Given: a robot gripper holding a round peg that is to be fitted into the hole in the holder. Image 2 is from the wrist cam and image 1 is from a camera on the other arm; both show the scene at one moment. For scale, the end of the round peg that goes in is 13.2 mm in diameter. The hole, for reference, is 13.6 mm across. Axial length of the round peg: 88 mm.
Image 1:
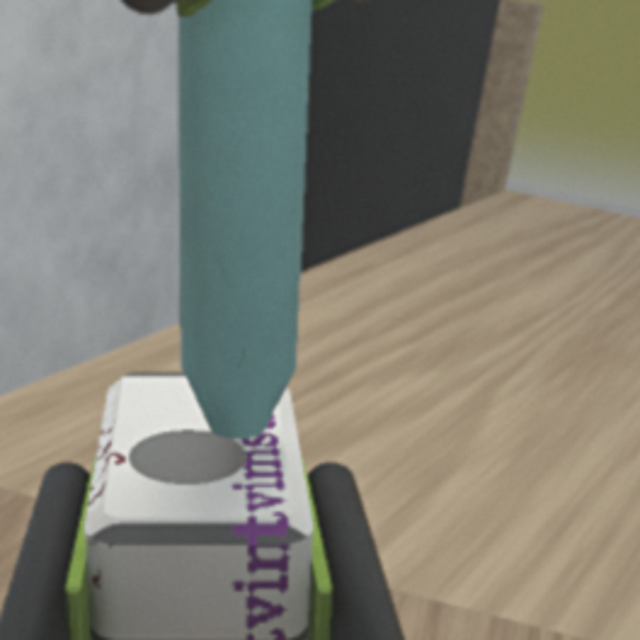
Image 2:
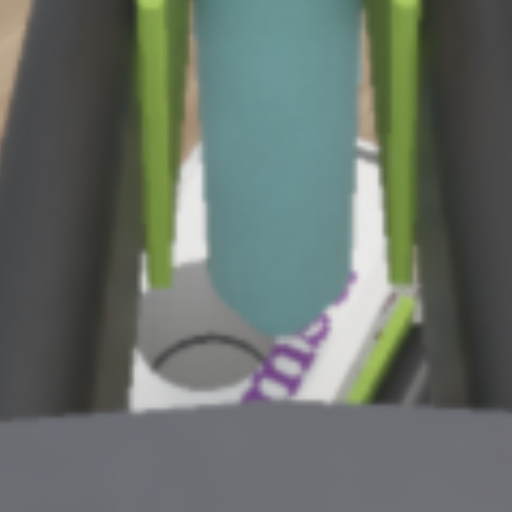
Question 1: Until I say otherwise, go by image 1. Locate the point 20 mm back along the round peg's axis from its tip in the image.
(240, 262)
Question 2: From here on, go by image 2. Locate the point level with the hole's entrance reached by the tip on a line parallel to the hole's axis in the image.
(280, 314)
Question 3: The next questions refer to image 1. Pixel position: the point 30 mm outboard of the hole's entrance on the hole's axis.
(186, 198)
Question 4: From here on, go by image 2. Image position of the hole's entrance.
(205, 323)
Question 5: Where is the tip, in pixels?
(280, 304)
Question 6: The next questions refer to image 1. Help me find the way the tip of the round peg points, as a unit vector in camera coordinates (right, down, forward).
[0.00, 0.90, 0.44]
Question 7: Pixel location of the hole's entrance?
(187, 455)
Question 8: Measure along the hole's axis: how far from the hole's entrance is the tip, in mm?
2 mm
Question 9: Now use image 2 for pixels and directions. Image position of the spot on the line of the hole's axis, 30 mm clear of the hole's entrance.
(195, 136)
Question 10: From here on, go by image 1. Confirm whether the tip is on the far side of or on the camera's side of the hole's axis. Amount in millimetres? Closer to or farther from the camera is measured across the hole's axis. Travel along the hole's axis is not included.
4 mm to the far side
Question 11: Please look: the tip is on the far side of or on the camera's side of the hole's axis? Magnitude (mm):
4 mm to the far side
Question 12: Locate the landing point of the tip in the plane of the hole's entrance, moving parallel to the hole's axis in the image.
(237, 440)
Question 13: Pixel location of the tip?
(237, 426)
